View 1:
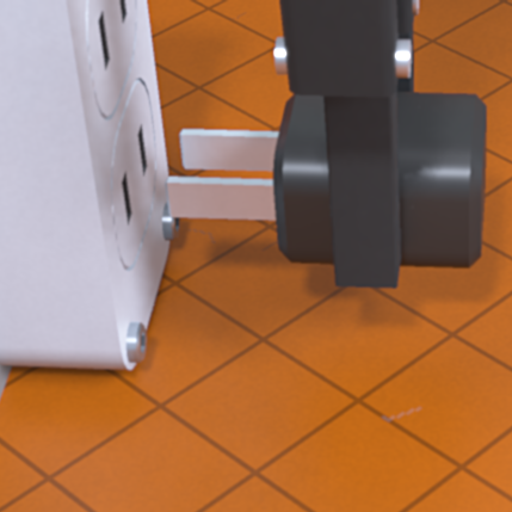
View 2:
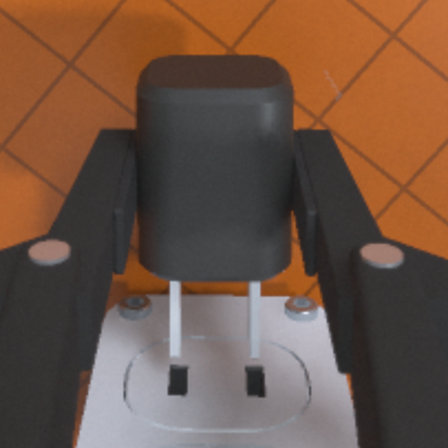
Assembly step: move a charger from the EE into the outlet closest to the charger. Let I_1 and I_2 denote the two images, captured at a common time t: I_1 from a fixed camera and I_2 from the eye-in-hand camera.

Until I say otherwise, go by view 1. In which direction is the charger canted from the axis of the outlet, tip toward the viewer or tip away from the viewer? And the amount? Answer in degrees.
0°

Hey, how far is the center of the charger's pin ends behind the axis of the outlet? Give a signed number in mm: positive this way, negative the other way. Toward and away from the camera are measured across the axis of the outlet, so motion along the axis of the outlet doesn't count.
0.1

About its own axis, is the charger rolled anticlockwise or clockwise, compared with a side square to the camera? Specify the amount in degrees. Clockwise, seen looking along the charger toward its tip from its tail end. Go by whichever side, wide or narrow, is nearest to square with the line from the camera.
Anticlockwise, 35°
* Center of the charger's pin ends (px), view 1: (174,172)
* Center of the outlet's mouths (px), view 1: (134,173)
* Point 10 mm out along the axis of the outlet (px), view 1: (199,175)
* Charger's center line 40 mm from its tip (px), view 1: (437,179)
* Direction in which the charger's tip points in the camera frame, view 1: [-1.00, -0.03, 0.07]
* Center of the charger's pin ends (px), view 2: (214,347)
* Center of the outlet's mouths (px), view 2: (216,380)
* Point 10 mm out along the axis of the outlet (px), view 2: (216,324)
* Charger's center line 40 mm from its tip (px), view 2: (214,113)
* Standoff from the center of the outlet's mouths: 6.1 mm
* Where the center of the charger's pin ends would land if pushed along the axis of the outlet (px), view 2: (214,381)
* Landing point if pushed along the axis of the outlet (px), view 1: (135,171)
